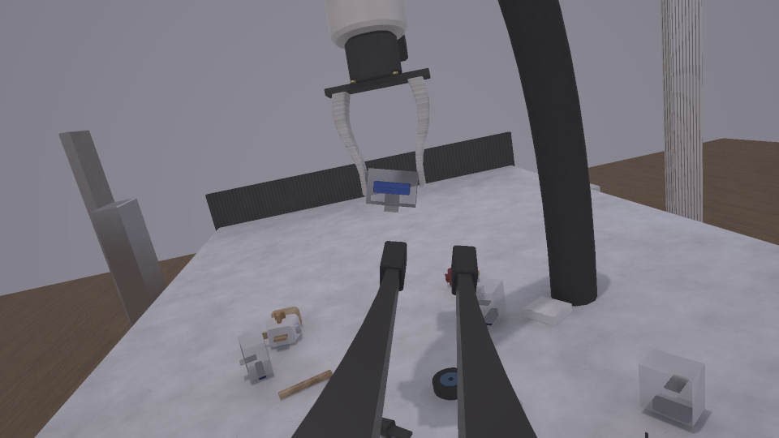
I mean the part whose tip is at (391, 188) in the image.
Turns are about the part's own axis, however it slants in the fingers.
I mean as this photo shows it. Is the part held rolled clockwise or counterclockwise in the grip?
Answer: clockwise
